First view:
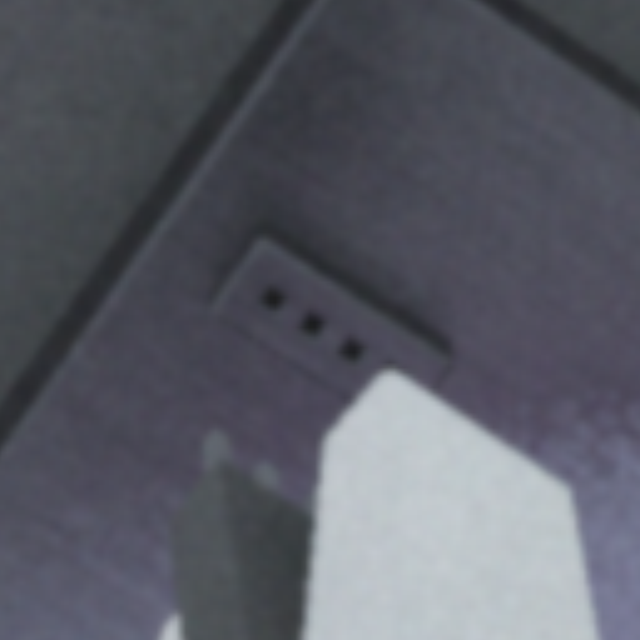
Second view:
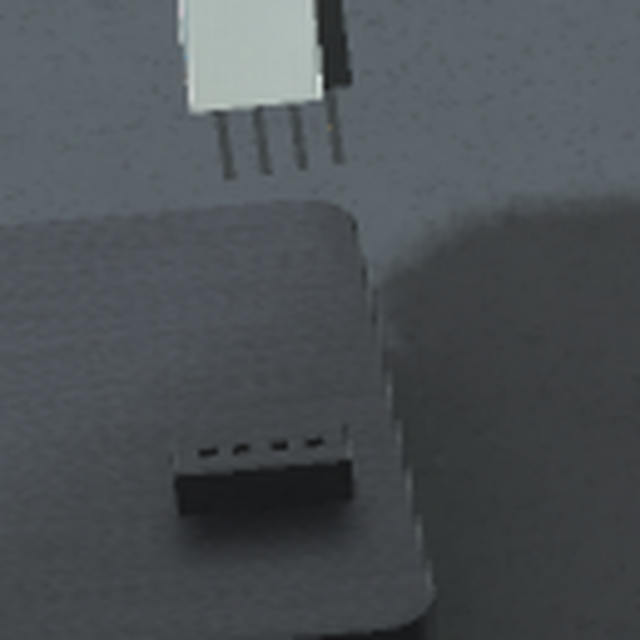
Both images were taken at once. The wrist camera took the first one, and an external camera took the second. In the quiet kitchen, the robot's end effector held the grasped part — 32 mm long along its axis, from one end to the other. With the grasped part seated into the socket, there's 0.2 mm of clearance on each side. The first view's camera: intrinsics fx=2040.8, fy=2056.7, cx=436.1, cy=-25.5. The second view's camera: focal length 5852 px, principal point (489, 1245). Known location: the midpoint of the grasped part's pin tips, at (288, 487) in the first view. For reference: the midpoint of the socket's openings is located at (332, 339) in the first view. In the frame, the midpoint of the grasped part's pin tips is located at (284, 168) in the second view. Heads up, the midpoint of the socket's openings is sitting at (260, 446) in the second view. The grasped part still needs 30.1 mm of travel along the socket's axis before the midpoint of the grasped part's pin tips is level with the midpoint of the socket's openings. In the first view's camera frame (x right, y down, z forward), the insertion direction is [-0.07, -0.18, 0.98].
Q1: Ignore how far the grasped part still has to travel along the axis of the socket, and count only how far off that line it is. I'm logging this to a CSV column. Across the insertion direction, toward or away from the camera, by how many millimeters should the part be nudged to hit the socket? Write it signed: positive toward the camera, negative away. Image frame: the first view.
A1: -2

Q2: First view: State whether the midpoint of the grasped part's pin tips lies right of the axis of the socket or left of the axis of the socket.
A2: Left

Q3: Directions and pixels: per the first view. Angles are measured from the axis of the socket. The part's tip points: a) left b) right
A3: a
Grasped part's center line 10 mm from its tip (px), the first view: (307, 564)
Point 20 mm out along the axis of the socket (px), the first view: (339, 452)
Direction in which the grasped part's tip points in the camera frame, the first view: [-0.17, -0.17, 0.97]
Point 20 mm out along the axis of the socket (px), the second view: (248, 266)
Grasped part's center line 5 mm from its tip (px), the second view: (277, 123)
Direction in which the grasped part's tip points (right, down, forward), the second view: [0.10, 0.72, 0.69]
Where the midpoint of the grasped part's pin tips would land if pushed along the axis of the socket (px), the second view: (301, 442)
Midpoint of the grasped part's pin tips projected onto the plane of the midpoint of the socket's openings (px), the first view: (287, 310)

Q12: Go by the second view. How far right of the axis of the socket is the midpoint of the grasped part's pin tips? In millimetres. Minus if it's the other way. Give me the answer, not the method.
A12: +4

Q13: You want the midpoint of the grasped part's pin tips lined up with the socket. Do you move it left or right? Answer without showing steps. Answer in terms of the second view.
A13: Left
